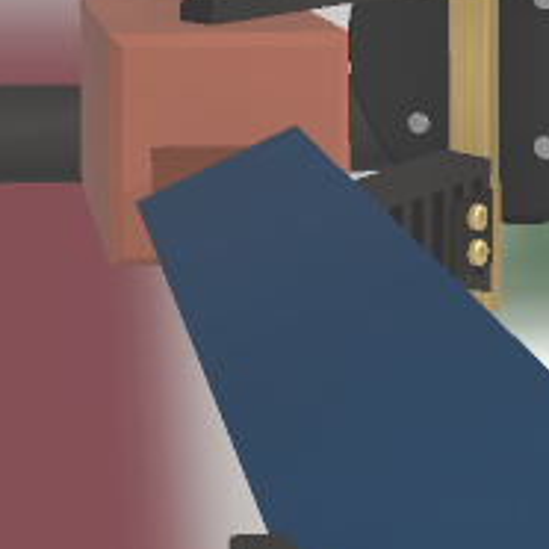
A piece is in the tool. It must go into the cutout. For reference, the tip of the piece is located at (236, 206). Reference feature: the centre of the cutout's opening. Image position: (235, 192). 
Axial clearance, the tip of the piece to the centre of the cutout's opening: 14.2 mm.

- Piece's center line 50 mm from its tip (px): (317, 328)
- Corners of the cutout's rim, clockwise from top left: (151, 146), (319, 144), (319, 237), (151, 239)
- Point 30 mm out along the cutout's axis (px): (279, 249)
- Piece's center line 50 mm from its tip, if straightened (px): (326, 328)
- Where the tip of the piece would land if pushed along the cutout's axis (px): (218, 182)
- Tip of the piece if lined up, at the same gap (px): (254, 217)

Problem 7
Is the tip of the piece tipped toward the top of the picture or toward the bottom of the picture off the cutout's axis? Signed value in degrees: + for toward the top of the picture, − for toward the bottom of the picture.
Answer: 0

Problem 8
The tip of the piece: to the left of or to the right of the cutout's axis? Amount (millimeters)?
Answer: Left, 3.0 mm

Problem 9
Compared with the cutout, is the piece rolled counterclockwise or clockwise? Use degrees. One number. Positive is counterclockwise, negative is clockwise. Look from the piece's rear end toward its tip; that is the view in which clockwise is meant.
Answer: 26

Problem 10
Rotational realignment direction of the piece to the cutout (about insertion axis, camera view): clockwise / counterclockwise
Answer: clockwise
